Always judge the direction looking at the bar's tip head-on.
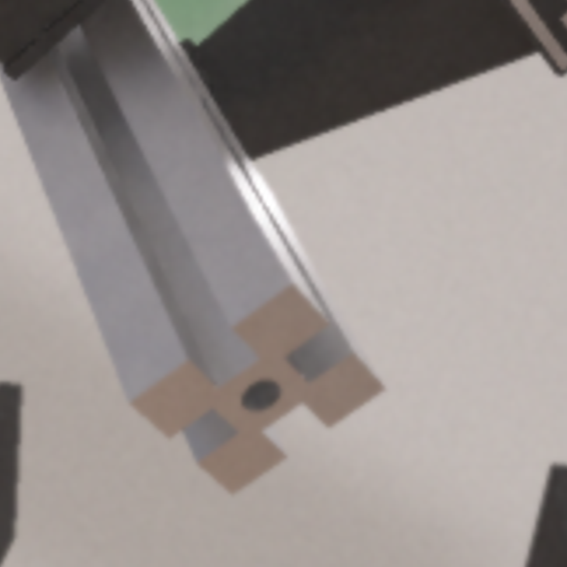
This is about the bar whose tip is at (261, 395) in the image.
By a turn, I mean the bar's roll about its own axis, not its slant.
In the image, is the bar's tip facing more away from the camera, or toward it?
toward
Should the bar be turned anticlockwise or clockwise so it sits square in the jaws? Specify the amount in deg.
anticlockwise, 5.5 degrees
